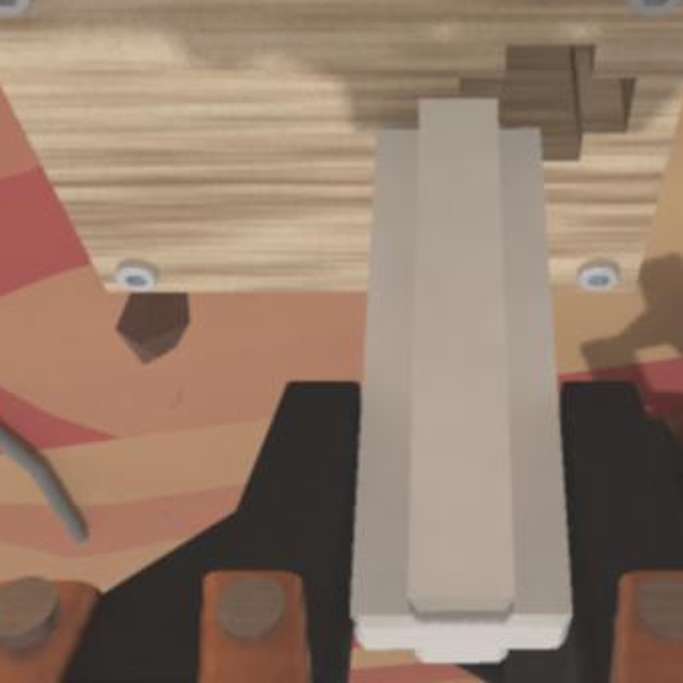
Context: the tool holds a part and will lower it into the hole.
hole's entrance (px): x=545, y=106
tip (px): x=458, y=147
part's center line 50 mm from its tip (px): x=461, y=615
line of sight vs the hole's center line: 48°
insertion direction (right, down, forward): [0.00, -0.81, 0.59]
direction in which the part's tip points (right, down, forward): [-0.01, -0.81, 0.59]
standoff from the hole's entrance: 1.1 mm
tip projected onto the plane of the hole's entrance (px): x=458, y=139
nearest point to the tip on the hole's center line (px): x=545, y=114
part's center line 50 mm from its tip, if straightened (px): x=457, y=615

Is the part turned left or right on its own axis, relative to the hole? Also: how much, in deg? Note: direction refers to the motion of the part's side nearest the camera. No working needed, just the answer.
0°

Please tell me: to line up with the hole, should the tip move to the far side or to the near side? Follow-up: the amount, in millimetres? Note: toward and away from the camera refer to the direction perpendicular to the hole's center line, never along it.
near side, 5.0 mm

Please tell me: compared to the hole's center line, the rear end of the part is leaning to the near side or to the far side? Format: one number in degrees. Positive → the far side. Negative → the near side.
0
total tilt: 0°
